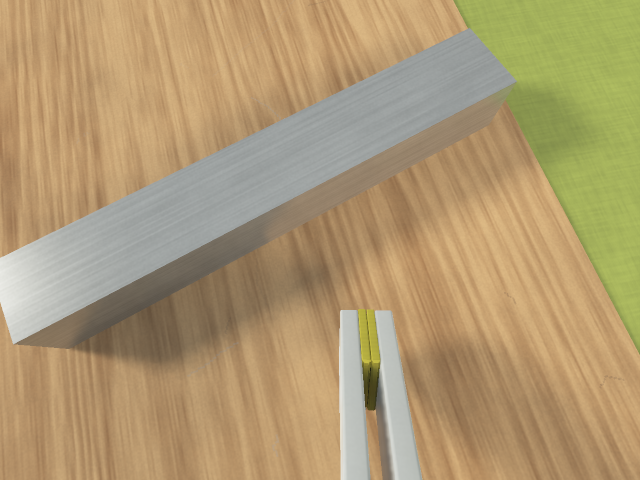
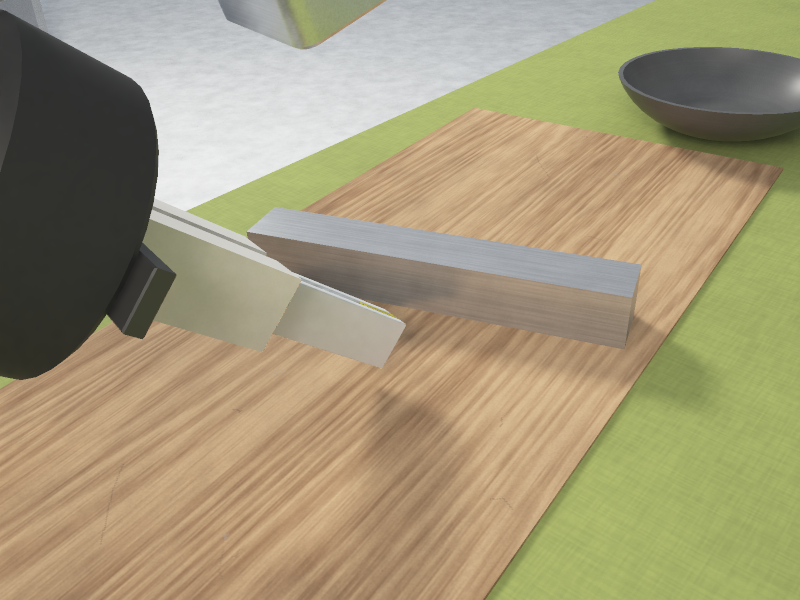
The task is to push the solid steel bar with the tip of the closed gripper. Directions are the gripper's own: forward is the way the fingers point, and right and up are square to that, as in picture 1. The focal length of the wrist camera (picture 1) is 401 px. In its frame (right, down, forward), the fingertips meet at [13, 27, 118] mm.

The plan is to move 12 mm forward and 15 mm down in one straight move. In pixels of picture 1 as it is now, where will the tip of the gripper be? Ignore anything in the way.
[359, 338]

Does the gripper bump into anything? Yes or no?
Yes
